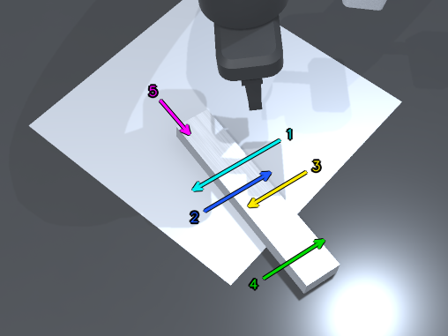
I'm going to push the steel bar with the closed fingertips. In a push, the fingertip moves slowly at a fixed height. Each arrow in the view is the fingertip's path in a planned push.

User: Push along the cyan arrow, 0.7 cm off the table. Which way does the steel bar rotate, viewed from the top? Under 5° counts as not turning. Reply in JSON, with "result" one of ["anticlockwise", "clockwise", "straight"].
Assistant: {"result": "anticlockwise"}
